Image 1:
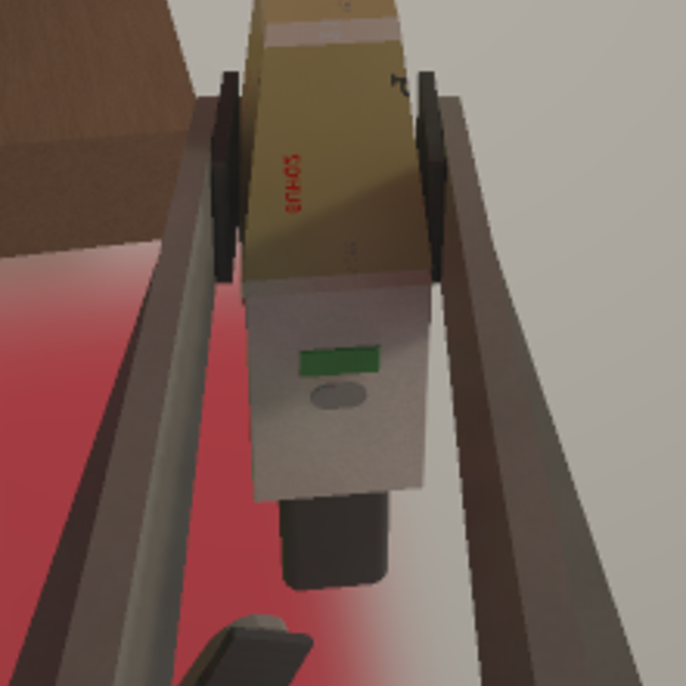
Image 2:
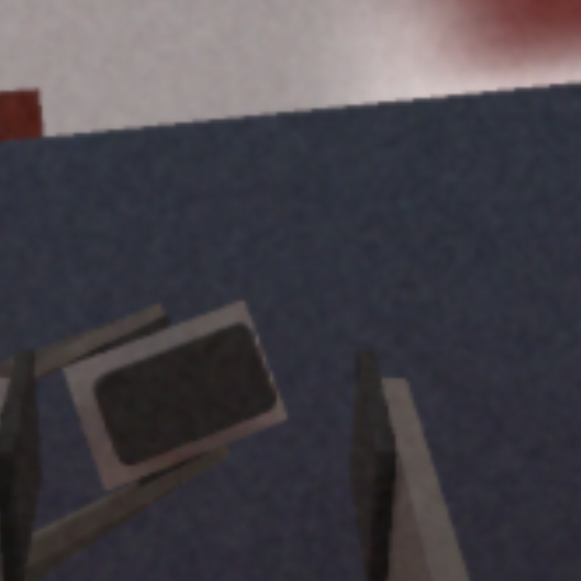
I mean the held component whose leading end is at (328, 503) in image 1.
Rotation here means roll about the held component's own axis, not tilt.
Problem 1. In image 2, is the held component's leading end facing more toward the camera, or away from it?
toward
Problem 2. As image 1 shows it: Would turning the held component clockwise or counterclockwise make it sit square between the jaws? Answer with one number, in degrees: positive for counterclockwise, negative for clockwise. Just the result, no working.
-5
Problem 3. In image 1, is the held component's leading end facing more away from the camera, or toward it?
away
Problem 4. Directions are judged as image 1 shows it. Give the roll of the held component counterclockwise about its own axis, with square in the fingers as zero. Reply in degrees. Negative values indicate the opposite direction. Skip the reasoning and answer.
5
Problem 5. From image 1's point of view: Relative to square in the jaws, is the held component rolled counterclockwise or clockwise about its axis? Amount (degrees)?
counterclockwise, 5°
